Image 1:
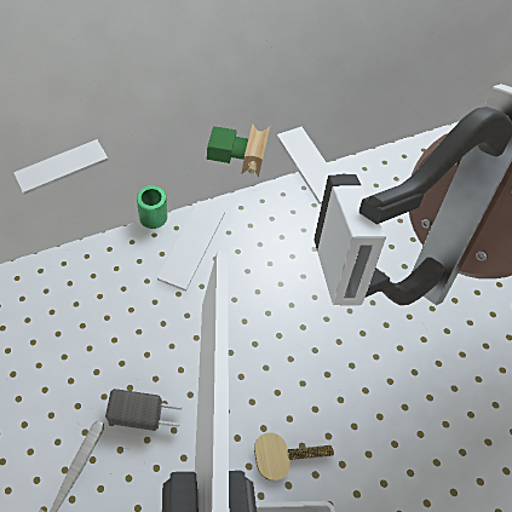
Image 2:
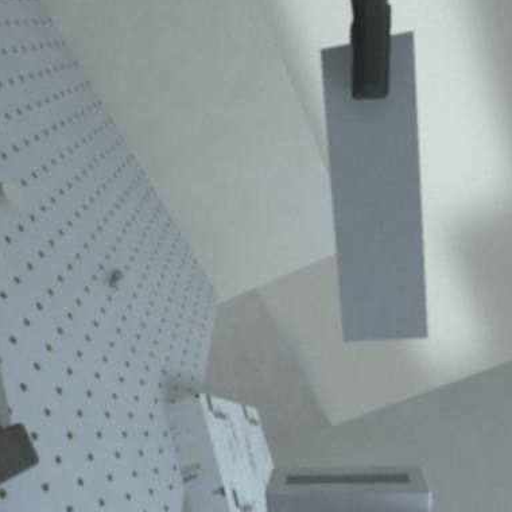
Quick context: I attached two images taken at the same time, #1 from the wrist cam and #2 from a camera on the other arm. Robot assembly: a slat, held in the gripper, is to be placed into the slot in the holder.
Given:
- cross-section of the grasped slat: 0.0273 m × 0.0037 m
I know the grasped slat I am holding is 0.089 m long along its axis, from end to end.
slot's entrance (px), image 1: (357, 273)
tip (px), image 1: (214, 279)
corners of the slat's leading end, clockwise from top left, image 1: (217, 250), (227, 252), (211, 305), (202, 304)
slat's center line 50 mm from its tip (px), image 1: (211, 400)
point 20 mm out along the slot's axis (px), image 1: (370, 308)
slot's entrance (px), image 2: (346, 478)
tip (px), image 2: (385, 339)
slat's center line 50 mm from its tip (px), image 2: (375, 181)
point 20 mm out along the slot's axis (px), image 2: (344, 395)
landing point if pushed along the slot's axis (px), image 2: (385, 397)
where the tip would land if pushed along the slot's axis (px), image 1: (213, 246)
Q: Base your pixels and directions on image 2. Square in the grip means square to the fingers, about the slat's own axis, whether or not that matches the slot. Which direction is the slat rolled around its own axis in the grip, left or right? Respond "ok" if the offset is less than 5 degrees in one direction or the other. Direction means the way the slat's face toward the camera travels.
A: left
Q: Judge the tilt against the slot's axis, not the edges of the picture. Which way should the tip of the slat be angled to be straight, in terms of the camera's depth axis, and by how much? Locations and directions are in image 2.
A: Away from the camera, 2°
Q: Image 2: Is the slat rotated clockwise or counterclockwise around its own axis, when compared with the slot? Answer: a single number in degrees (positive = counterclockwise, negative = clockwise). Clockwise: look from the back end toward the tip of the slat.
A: -10
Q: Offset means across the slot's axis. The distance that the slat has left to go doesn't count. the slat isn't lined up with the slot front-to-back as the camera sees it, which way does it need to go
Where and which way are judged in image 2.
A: forward, toward the camera
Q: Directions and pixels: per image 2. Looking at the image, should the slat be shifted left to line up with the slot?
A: Yes
